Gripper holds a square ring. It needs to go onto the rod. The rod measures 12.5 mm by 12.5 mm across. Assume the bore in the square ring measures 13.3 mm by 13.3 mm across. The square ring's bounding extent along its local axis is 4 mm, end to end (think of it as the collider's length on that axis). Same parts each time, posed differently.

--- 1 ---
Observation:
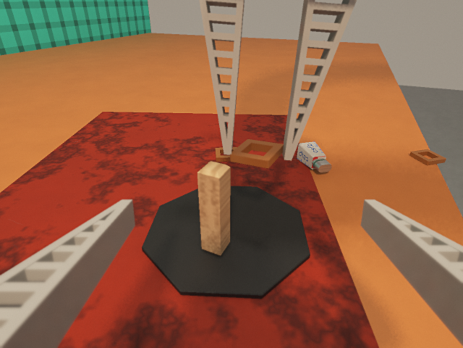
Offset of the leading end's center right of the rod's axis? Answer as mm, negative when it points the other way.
23

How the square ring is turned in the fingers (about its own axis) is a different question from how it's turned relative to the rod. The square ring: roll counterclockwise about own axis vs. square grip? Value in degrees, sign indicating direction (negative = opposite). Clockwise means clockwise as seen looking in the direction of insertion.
-25

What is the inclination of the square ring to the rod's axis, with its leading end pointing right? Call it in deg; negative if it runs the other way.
4

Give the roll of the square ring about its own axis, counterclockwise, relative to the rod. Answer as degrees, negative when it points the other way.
-3
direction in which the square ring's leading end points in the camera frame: [0.06, 0.88, 0.46]

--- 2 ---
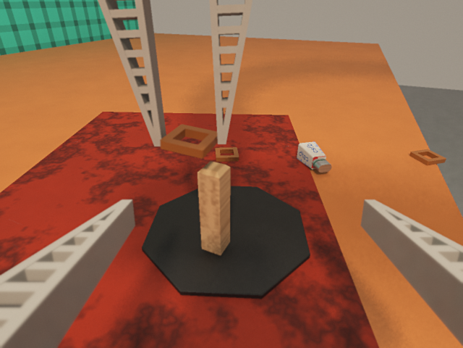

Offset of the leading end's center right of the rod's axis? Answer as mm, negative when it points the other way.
-11

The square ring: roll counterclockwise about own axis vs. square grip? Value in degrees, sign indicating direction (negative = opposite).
-19

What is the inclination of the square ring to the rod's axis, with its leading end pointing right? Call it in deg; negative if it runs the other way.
-3

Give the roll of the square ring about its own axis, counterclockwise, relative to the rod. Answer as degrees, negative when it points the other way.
6
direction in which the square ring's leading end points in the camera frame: [-0.07, 0.85, 0.52]

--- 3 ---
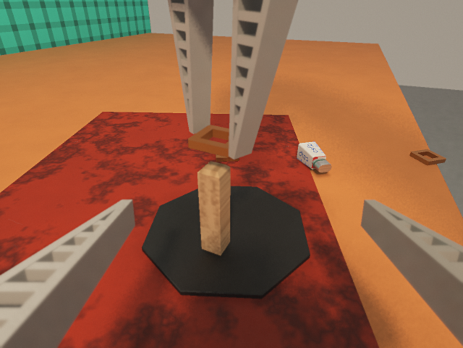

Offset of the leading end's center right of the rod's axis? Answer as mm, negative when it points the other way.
3

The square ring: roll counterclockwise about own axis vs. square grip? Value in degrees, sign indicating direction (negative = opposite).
27

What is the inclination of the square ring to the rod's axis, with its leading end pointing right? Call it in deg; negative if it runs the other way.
-2

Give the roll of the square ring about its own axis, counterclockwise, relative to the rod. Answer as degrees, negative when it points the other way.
1
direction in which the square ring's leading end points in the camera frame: [-0.04, 0.87, 0.49]

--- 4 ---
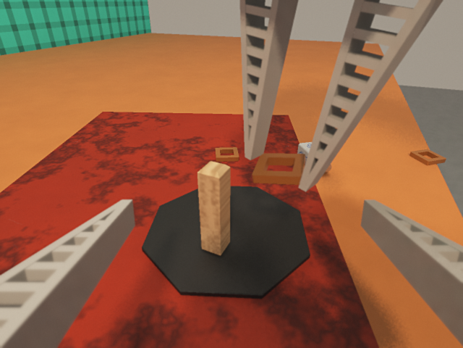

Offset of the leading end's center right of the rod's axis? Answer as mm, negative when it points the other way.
33

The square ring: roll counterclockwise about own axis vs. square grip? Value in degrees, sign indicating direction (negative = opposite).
27

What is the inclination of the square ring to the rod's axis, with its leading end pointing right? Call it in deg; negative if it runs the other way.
8

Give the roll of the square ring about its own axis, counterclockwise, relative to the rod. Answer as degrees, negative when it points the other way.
9
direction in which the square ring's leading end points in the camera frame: [0.13, 0.87, 0.48]

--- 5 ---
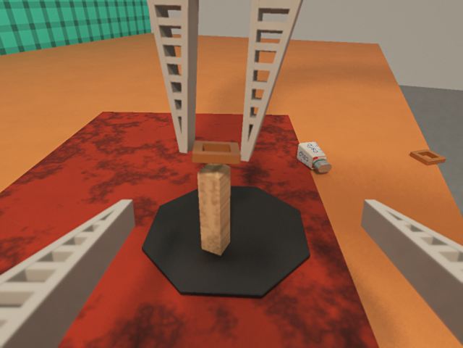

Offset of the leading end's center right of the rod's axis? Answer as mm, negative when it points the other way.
1

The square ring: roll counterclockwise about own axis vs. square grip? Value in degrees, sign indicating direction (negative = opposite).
17

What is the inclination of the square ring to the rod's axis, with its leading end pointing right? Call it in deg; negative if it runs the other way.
-4

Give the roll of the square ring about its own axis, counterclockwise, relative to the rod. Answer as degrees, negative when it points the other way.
29
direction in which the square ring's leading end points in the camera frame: [-0.07, 0.94, 0.35]

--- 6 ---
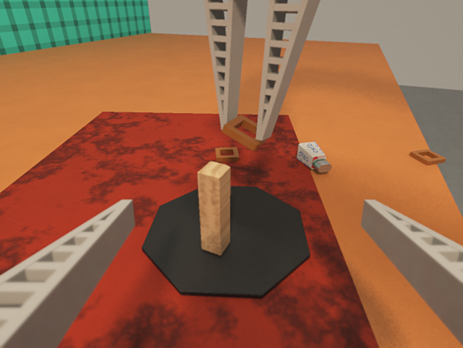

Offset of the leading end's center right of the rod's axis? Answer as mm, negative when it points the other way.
17

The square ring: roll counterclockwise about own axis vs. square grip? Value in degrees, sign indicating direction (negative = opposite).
7

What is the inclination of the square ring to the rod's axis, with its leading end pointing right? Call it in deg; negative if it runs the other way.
-18

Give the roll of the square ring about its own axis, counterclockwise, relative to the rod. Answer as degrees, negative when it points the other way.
-3
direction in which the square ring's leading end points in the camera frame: [-0.32, 0.75, 0.59]

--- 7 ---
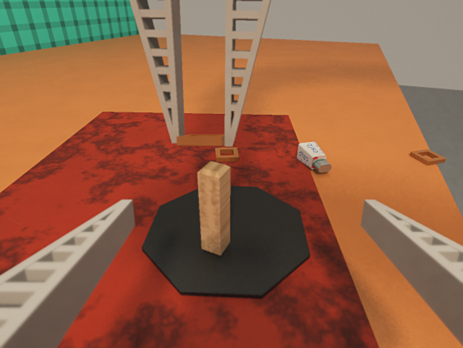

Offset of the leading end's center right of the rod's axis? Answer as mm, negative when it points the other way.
-5

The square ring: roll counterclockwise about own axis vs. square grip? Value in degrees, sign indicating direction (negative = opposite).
-1

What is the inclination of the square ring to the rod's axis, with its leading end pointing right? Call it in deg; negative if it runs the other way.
-1

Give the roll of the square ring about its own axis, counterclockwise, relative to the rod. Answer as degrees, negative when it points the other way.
18
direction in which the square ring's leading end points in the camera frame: [0.00, 0.99, 0.16]

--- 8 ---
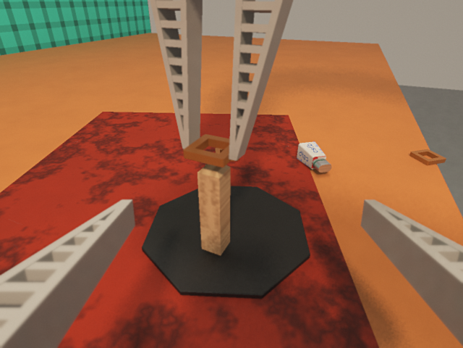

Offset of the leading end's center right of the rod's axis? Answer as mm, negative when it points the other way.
0

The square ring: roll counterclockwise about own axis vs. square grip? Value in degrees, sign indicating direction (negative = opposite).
0

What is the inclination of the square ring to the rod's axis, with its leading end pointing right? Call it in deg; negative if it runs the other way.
0

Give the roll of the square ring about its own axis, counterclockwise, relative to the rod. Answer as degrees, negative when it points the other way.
0
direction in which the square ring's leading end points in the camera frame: [-0.01, 0.87, 0.49]
